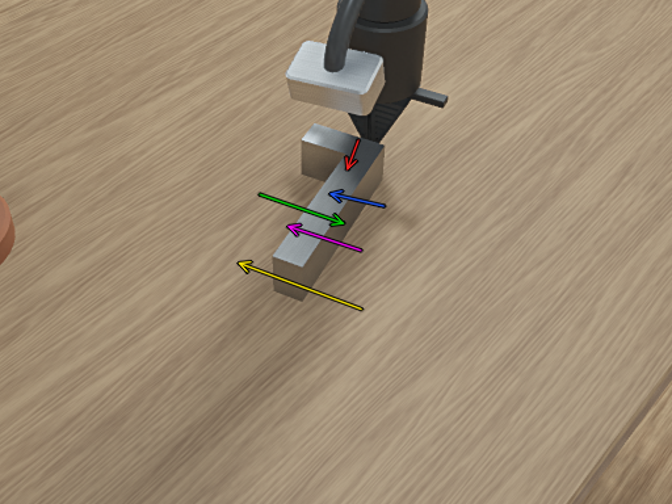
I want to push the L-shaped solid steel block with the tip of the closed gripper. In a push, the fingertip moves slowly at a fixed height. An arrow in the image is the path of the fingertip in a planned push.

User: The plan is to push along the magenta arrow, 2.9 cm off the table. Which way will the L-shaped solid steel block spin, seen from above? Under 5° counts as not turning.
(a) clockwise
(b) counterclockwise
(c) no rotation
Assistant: a

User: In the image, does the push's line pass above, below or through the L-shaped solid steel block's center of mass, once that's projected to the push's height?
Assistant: Below it

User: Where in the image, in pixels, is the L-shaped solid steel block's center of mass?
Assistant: (331, 201)

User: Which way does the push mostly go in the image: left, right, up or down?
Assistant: left
